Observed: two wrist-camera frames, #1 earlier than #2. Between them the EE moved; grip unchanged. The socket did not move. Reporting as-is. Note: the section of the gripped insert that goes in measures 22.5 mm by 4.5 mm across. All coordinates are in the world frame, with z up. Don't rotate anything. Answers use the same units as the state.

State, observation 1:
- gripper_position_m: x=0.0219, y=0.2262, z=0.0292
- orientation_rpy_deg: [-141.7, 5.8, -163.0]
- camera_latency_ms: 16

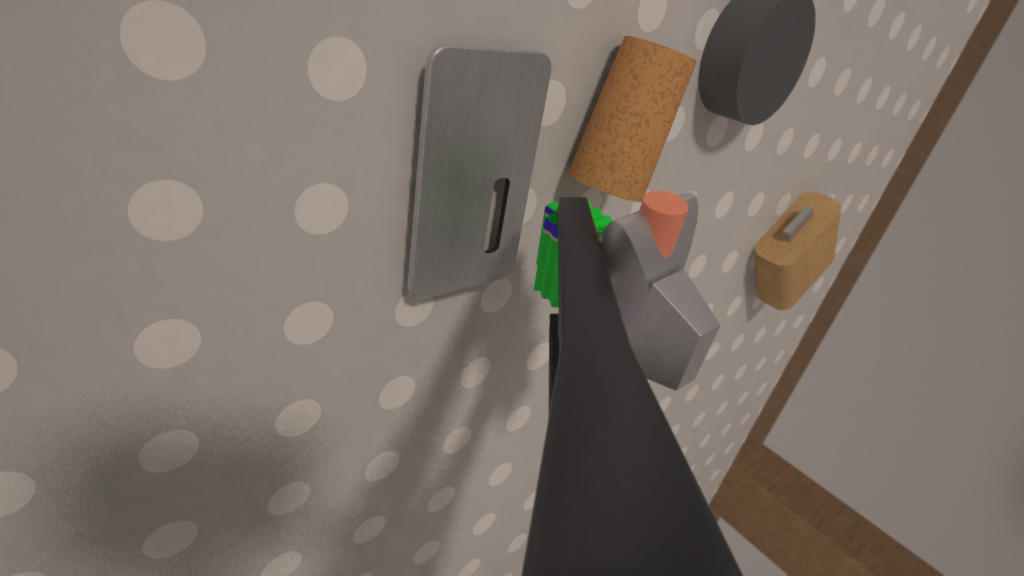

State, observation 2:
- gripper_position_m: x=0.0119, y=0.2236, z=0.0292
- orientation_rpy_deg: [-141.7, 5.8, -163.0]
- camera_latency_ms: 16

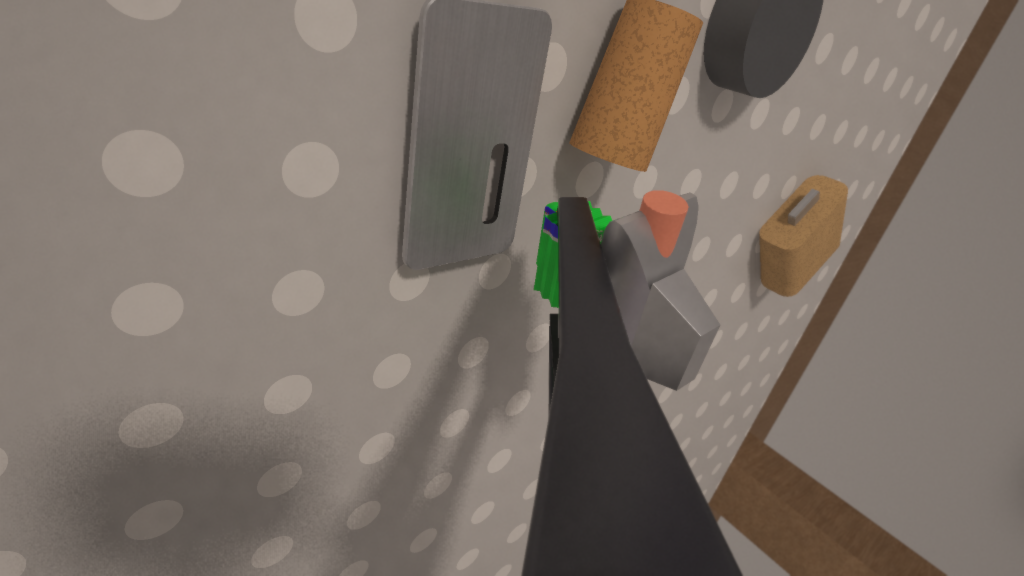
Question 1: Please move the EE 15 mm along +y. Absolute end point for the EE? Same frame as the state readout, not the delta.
x=0.0119, y=0.2386, z=0.0292
